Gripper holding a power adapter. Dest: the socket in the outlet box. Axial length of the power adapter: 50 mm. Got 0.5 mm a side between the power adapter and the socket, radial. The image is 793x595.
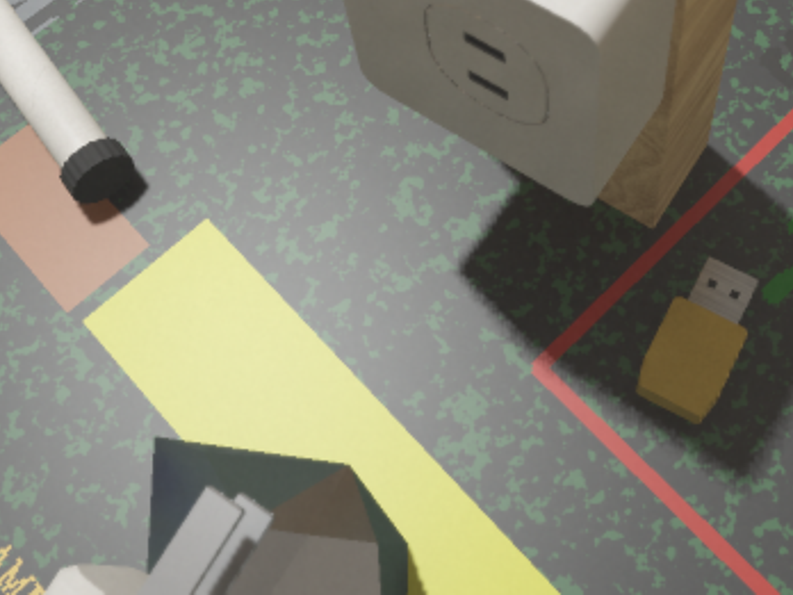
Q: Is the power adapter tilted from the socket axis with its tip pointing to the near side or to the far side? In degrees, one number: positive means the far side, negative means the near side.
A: -10
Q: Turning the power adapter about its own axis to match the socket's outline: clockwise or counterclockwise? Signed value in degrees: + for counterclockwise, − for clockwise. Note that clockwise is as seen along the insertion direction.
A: -2
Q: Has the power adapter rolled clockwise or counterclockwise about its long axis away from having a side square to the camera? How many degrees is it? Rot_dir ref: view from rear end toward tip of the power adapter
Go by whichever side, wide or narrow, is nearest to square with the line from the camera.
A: 19 degrees counterclockwise
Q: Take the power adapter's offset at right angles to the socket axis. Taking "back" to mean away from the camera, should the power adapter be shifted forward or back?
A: back
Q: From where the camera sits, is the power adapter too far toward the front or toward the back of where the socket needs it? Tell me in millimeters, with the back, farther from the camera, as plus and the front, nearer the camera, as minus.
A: -3 mm
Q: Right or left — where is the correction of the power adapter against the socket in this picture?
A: Left
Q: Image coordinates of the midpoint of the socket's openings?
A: (486, 66)
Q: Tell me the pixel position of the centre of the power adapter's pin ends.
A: (243, 500)
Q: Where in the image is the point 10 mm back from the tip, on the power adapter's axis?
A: (202, 565)
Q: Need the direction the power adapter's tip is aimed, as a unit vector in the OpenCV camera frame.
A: [0.52, -0.82, 0.25]
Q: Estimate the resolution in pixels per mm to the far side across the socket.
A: 2.3
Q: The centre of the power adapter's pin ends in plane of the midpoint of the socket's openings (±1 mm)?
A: no
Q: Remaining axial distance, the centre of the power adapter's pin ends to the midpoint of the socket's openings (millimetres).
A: 78 mm
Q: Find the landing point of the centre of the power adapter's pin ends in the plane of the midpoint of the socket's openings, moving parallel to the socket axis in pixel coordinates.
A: (537, 94)
